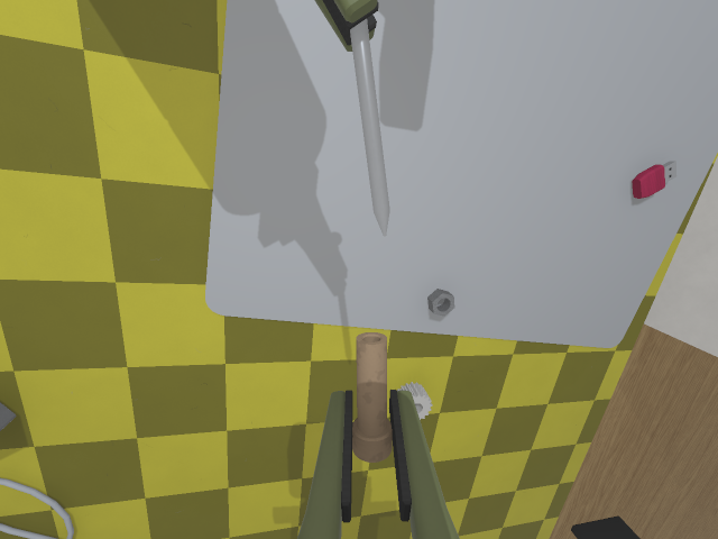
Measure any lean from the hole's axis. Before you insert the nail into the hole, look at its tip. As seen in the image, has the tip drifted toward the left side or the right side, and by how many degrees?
The right side, 7.4 degrees
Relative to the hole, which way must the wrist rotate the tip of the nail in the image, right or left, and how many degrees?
Left, 7.4 degrees
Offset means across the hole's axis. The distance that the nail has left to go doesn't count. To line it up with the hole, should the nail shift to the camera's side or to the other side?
the camera's side
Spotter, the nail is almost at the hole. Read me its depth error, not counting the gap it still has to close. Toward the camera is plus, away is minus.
-1.9 mm
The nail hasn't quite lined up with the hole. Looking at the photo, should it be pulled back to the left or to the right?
It should be pulled back to the left.
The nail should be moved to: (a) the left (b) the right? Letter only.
a
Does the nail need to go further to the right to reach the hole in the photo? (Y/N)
N
